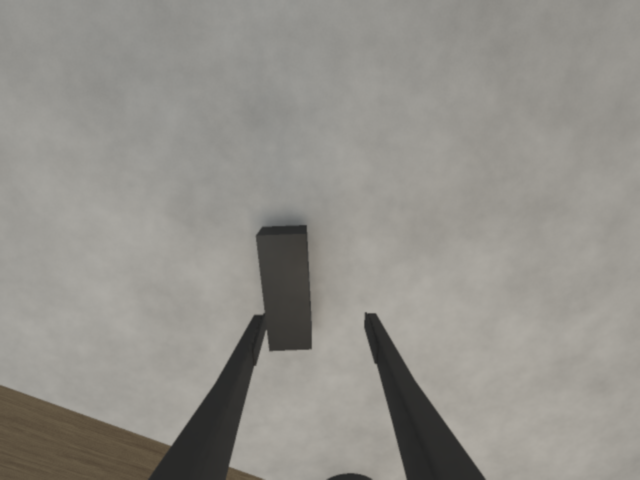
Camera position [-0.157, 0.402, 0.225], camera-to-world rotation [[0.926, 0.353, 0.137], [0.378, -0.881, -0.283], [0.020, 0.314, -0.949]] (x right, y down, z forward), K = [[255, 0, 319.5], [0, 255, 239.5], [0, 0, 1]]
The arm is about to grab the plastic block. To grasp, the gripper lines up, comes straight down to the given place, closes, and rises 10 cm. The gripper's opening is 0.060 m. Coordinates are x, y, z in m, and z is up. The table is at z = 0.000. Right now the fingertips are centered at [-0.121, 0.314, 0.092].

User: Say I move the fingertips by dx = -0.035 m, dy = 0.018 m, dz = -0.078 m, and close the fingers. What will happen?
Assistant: It's held firmly, and lifts cleanly.

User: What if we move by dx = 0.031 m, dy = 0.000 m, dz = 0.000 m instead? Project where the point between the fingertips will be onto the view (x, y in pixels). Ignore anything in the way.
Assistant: [360, 335]

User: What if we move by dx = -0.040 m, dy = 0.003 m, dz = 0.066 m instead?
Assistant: [211, 394]
